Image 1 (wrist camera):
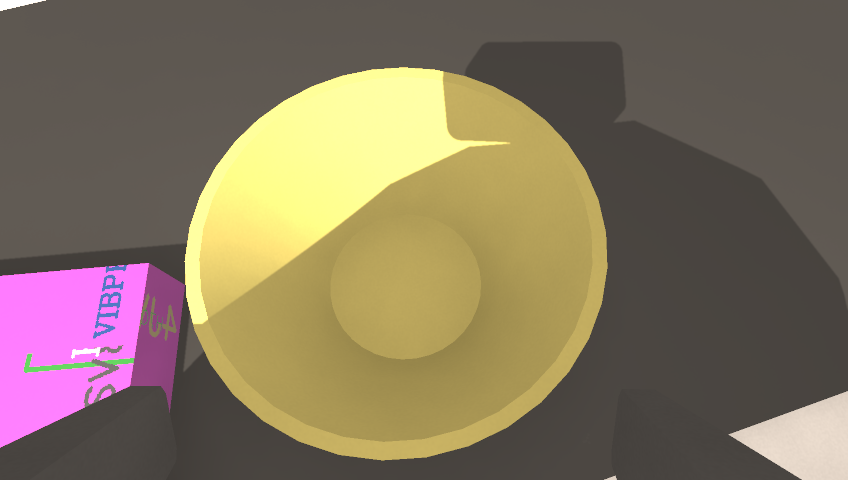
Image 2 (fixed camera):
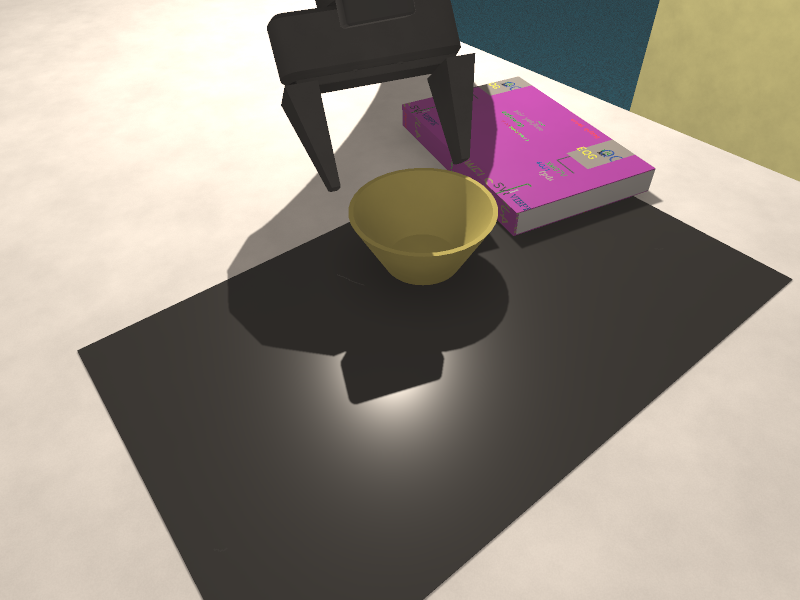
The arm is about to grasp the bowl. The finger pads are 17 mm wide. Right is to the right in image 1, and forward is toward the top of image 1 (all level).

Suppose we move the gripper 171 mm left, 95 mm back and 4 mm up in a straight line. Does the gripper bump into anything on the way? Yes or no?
No
